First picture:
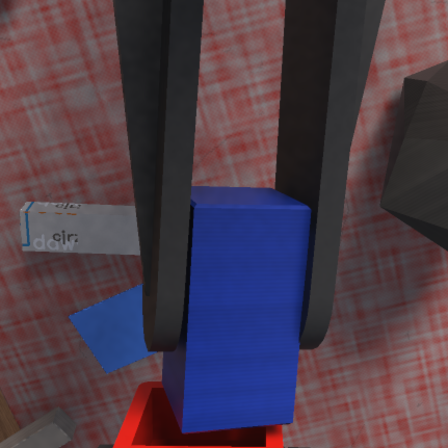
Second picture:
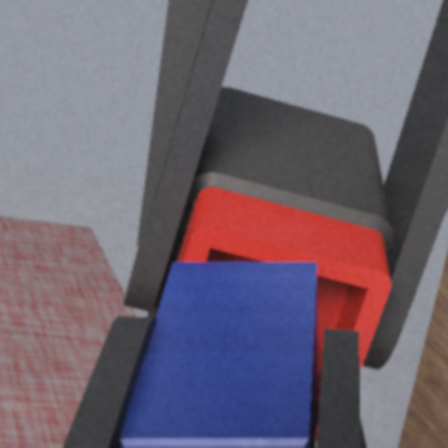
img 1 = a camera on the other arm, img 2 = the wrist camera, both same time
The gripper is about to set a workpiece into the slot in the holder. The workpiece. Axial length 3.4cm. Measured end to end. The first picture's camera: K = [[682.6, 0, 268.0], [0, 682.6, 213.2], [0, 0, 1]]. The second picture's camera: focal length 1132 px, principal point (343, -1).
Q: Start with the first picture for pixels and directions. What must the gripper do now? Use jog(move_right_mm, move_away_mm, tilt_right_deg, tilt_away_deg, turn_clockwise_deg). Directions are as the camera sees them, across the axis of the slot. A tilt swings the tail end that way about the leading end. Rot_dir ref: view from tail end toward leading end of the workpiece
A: jog(-3.2, 3.7, -3, 0, 18)

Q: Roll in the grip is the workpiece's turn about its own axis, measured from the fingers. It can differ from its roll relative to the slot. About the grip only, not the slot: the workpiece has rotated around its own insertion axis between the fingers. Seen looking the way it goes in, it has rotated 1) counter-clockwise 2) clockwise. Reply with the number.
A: 1

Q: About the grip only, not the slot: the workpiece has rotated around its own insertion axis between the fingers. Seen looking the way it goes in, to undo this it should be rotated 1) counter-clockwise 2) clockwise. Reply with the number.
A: 2
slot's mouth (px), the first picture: (204, 414)
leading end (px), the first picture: (224, 404)
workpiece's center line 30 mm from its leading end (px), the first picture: (236, 222)
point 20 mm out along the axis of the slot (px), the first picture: (204, 299)
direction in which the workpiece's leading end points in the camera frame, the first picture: [-0.07, 0.98, 0.18]
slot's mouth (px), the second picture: (266, 338)
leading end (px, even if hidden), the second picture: (247, 323)
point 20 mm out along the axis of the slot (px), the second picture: (263, 441)
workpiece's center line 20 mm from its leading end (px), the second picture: (231, 426)
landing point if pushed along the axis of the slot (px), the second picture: (247, 308)
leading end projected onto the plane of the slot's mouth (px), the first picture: (223, 425)

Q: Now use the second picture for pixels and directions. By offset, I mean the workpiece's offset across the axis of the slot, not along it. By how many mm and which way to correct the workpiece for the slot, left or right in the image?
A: 2 mm right

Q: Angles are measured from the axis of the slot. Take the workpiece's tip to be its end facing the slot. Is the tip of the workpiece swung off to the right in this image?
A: Yes.

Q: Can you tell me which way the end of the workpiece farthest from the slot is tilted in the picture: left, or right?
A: Left
